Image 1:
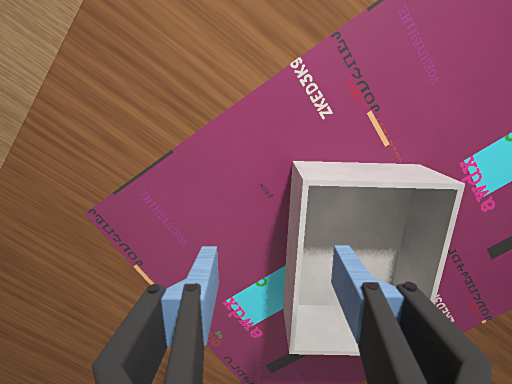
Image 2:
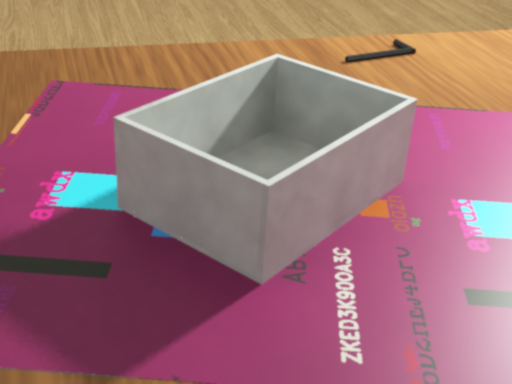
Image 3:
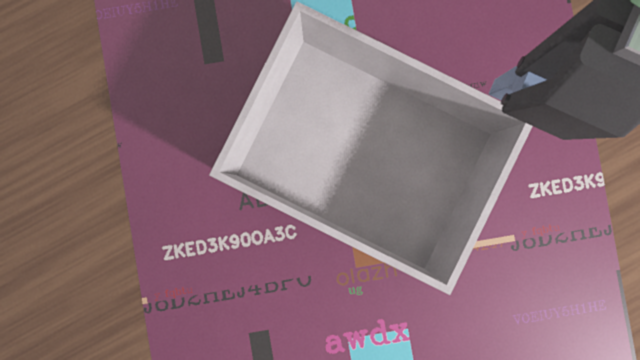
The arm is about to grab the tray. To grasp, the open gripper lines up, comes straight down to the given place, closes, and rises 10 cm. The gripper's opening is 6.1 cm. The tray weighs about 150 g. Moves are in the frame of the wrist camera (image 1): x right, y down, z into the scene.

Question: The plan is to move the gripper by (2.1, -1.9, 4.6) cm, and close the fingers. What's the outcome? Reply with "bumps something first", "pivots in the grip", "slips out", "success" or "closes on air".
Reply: closes on air

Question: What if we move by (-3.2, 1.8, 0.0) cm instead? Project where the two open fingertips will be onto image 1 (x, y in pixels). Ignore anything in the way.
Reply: (158, 299) and (273, 298)

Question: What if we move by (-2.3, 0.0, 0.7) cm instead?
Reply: (178, 262) and (287, 261)

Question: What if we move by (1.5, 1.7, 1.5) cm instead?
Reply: (247, 288) and (351, 287)

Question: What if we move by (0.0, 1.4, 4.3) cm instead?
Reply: (226, 270) and (316, 269)
